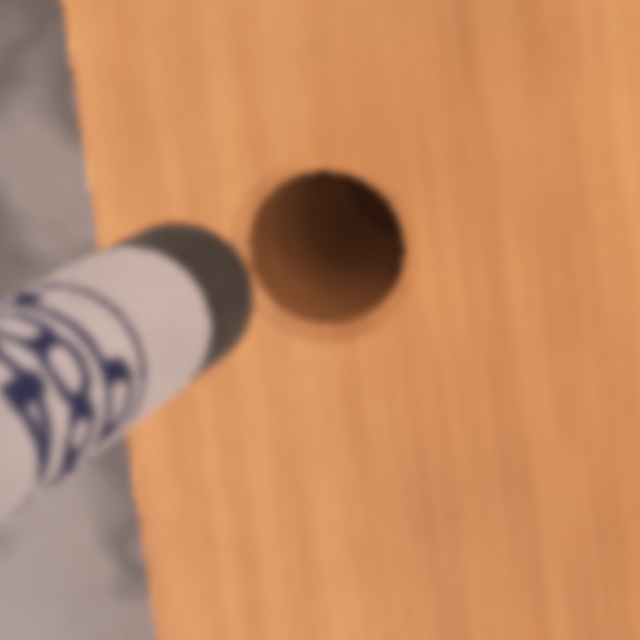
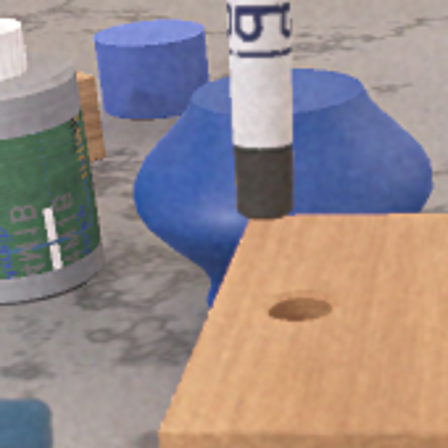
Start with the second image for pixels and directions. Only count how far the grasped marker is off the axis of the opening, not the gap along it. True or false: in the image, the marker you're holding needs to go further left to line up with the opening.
False

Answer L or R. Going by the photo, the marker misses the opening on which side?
L

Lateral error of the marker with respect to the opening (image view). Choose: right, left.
Left

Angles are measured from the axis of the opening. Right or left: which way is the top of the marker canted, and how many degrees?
Right, 2.3 degrees

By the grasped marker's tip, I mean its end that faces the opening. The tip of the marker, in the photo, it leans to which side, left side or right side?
left

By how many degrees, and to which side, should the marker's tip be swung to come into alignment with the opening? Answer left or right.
2.3 degrees, right

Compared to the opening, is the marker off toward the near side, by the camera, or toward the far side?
Toward the far side, 2.2 mm.

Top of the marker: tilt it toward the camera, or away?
Toward

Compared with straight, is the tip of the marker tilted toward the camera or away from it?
The tip is tilted 3.3° toward the camera.

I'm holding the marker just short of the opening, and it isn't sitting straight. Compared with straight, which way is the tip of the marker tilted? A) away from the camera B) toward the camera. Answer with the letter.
B
